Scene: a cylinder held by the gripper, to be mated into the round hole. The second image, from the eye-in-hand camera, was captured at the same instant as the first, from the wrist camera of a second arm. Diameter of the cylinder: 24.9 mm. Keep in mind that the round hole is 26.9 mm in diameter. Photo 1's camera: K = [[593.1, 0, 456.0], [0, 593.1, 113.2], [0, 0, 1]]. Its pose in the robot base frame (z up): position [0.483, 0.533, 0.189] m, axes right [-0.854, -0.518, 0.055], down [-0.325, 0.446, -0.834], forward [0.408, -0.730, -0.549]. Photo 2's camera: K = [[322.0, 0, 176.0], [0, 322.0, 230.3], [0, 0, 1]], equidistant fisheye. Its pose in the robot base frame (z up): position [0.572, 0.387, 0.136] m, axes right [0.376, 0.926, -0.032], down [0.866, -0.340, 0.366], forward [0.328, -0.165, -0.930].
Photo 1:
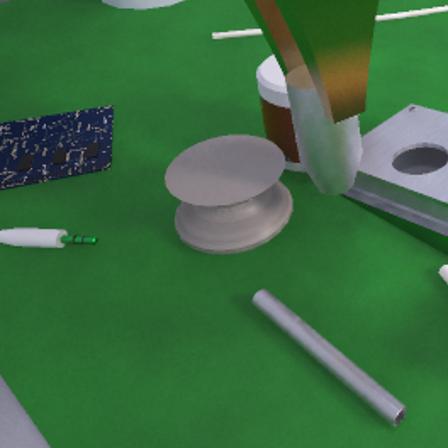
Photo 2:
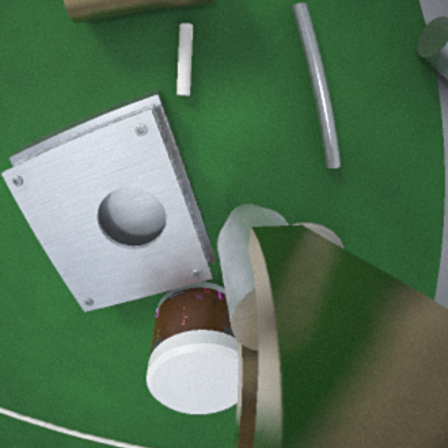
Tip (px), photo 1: (335, 184)
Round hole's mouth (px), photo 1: (420, 158)
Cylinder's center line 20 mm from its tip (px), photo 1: (329, 143)
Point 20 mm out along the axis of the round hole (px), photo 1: (415, 120)
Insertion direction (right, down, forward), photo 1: [0.07, 0.88, 0.47]
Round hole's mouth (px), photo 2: (131, 219)
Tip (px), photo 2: (247, 222)
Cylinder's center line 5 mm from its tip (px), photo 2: (249, 228)
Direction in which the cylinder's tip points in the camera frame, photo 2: [0.01, -0.47, 0.88]
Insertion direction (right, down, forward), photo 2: [-0.02, -0.50, 0.87]
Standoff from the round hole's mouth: 7 mm
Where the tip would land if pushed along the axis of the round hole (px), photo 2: (243, 213)
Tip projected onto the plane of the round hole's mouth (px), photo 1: (338, 197)

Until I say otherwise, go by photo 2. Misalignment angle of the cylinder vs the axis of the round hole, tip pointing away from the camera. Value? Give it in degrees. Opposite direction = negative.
1.8

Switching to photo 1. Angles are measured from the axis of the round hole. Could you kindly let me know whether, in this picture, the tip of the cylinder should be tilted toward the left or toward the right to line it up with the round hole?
The tip should be tilted toward the right.

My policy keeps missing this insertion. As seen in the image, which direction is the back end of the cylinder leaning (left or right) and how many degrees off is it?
Right, 2.4 degrees
